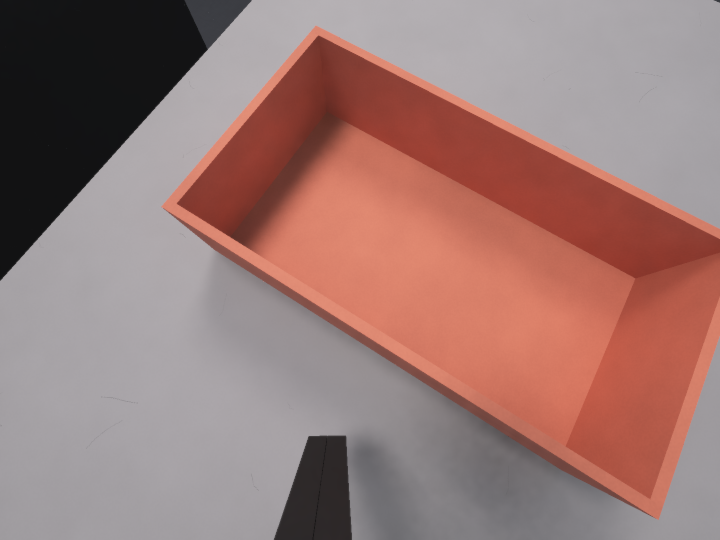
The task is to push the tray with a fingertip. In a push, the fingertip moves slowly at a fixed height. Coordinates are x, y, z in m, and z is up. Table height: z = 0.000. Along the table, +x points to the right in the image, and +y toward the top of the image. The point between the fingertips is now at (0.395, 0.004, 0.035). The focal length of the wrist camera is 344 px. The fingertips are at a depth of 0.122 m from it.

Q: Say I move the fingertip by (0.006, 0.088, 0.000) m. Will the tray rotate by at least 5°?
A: Yes.

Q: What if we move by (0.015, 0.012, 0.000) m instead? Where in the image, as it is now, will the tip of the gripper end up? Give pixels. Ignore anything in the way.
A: (369, 411)
